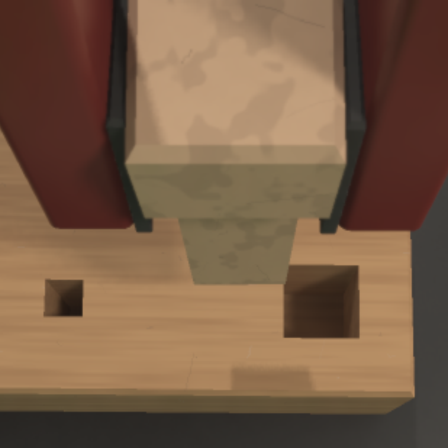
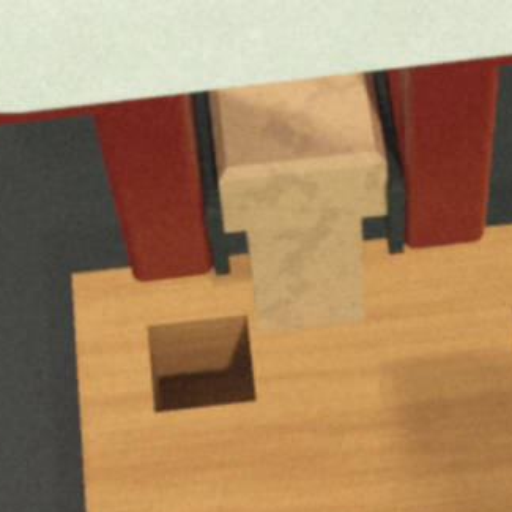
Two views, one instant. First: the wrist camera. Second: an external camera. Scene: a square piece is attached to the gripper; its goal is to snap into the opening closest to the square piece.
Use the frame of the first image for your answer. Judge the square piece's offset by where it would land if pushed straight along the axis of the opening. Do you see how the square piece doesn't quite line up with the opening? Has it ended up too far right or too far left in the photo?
It's ended up too far left.
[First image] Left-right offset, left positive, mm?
14.3 mm
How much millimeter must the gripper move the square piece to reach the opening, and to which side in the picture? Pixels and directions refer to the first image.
14.3 mm to the right
